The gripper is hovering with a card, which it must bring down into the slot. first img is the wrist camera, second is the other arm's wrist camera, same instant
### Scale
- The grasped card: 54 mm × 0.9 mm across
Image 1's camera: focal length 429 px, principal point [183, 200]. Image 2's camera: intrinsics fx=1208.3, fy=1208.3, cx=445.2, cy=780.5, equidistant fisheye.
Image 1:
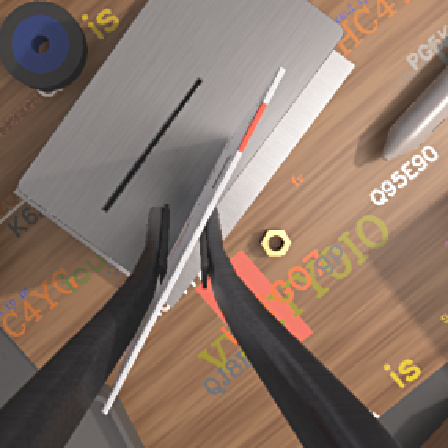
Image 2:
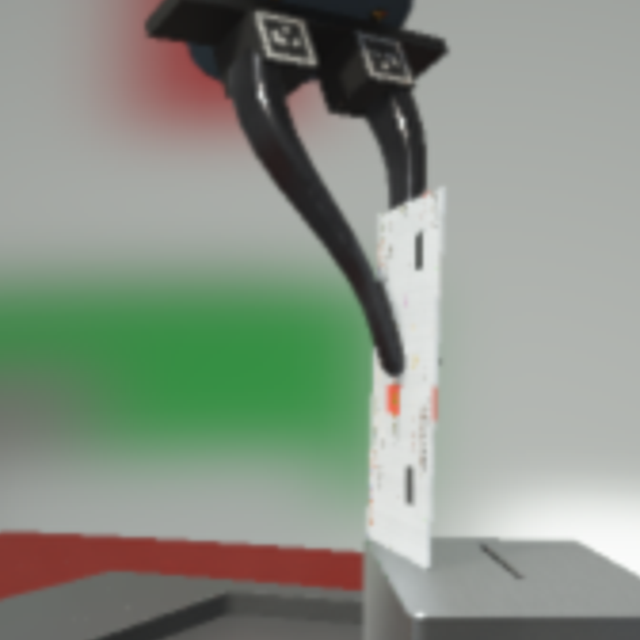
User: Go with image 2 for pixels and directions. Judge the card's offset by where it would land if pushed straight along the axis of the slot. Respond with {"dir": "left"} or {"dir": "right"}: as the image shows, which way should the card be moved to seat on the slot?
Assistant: {"dir": "right"}

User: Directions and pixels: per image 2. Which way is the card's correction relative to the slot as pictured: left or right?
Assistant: Right

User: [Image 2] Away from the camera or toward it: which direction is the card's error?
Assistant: Away from the camera.

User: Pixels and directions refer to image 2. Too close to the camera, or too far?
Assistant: Too far.

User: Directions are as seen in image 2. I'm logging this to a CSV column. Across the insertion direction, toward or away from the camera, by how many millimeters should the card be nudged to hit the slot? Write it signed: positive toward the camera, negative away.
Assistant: 4.8
